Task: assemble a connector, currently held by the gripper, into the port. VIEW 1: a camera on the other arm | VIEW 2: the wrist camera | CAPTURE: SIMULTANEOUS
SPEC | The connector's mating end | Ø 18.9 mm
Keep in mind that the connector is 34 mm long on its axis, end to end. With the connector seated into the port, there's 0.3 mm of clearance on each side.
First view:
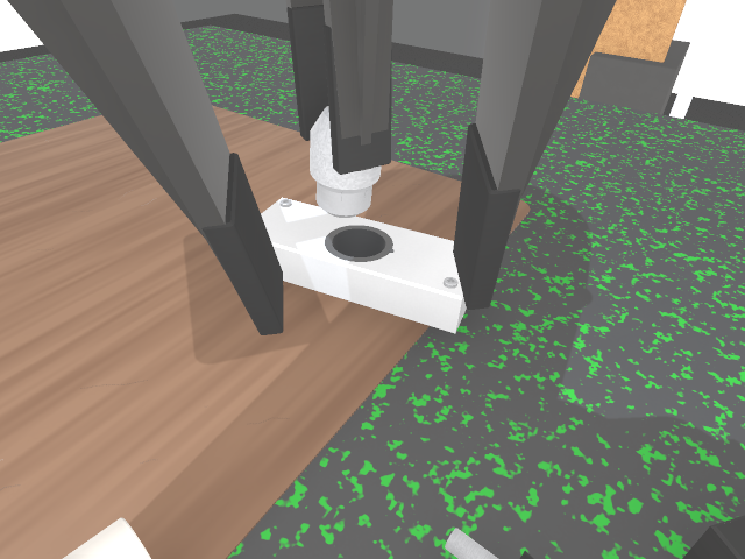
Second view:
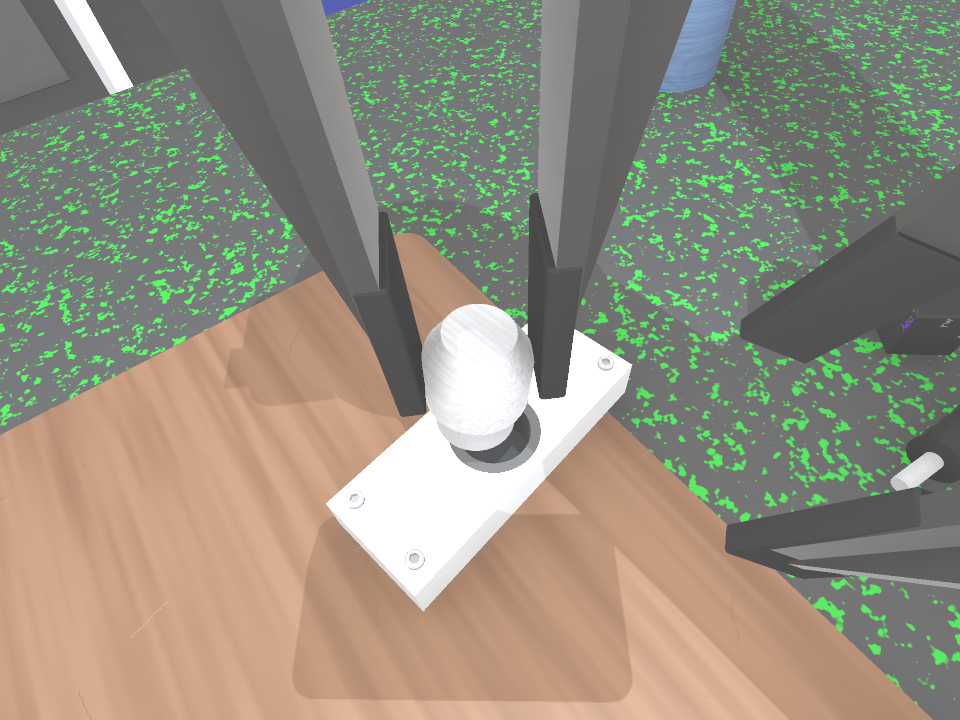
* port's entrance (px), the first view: (358, 242)
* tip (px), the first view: (343, 207)
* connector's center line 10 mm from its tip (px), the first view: (344, 182)
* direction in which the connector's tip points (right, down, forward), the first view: [-0.08, 0.75, 0.65]
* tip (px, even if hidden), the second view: (475, 421)
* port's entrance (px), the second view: (494, 430)
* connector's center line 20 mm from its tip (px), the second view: (477, 374)
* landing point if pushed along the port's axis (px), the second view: (478, 446)
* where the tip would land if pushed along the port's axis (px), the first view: (342, 238)

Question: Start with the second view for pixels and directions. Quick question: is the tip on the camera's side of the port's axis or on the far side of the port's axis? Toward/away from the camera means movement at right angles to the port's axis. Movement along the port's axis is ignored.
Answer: camera's side

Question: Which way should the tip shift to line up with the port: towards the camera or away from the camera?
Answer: away

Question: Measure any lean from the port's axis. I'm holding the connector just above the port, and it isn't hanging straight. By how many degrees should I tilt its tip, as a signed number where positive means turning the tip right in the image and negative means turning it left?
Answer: 5°

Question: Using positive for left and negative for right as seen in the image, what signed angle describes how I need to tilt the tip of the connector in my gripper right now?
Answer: -5°

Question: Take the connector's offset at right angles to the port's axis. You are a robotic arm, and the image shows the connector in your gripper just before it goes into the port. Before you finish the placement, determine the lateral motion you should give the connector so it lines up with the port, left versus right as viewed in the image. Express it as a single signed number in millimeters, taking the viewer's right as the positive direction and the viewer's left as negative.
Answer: +4.6 mm

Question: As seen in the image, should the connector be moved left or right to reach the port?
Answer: Right
